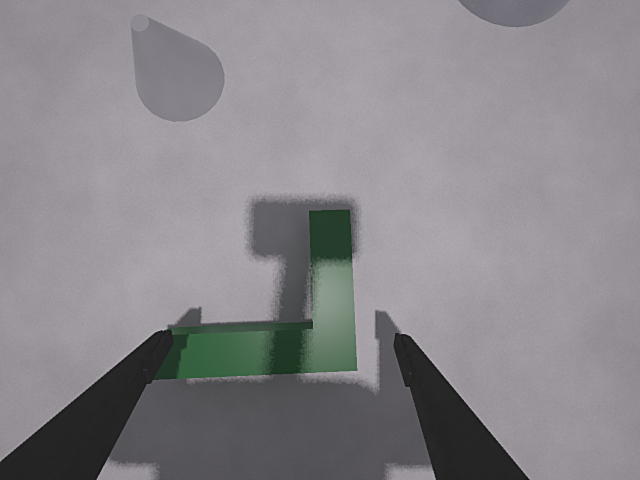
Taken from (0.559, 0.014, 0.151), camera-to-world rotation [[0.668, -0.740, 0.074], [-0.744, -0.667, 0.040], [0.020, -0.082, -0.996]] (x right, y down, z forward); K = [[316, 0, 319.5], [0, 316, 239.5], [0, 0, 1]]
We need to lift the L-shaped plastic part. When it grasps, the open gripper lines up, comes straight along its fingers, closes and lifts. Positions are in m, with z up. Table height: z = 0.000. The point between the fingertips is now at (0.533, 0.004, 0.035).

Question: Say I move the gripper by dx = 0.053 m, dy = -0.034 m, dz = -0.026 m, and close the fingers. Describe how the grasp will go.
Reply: A finger hits the L-shaped plastic part on the way in.

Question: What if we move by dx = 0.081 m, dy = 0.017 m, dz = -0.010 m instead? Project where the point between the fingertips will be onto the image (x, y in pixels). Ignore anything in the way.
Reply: (390, 153)

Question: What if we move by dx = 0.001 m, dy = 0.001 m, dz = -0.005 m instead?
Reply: (284, 330)

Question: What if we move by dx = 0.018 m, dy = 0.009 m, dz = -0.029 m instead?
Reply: (303, 279)

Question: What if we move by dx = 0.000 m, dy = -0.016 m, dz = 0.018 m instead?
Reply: (318, 387)
